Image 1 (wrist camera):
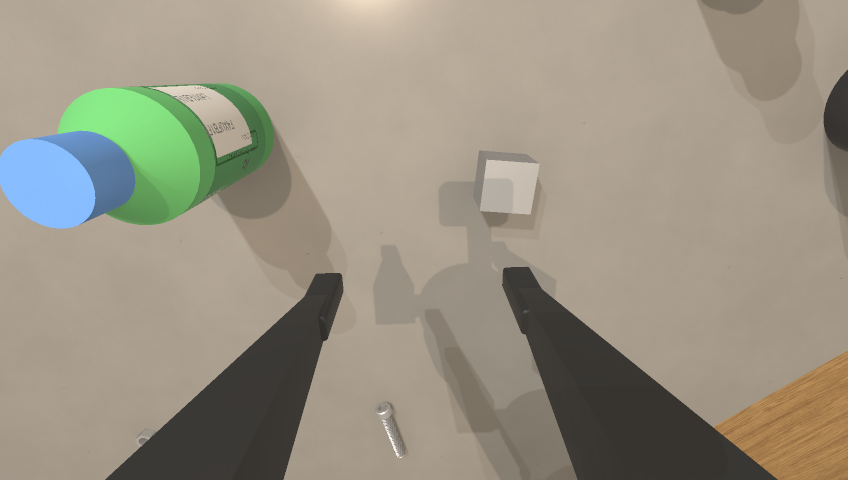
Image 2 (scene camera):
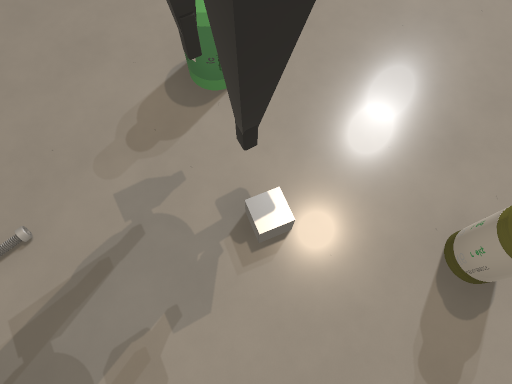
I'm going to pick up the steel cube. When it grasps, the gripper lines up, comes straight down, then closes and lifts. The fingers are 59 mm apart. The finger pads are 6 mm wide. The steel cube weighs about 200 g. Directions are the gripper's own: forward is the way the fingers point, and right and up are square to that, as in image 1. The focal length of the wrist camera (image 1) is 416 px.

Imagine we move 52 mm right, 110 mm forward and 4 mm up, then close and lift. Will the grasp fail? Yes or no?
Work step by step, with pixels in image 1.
Open fingertips: [456, 191] and [552, 188]
Their height above the table: 10 mm
Way in: clear.
The fingers overlap it by 19 mm from their tips.
Width at the pads: 29 mm
Once gripped, the pads press on it head-on.
Weight: about 200 g
Center of mass: [503, 181], 6 mm horizontally from the middle of where it's gripped
The pads can hold that.
Answer: No

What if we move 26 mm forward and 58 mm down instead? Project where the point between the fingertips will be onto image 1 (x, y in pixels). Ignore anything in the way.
[425, 361]

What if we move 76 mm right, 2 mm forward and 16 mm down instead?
[618, 308]
